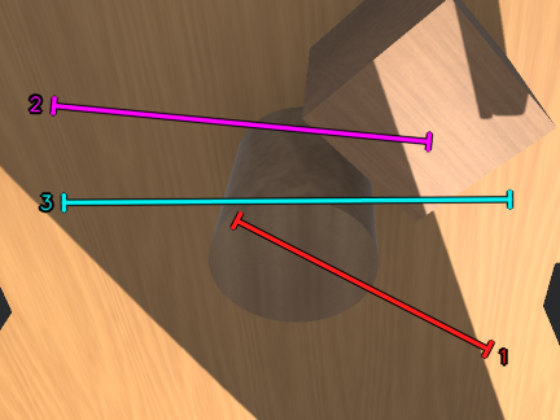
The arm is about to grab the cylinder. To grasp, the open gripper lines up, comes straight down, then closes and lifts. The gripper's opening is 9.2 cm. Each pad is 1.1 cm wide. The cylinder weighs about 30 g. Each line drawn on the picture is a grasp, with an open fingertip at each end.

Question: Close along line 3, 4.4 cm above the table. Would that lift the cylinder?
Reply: No
